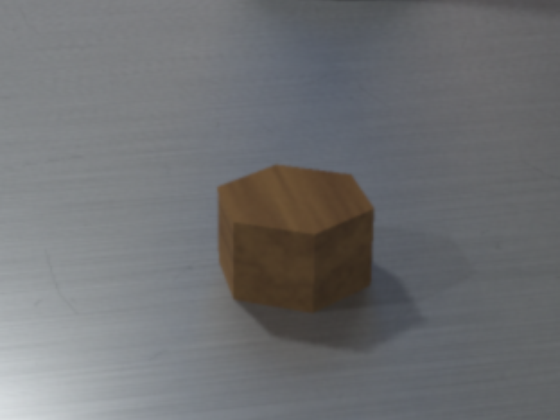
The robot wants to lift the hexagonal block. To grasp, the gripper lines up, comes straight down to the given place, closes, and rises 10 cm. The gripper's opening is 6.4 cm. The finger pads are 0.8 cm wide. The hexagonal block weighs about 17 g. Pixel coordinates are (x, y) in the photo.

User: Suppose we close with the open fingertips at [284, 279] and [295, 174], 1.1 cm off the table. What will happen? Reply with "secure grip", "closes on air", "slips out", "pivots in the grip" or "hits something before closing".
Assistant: secure grip
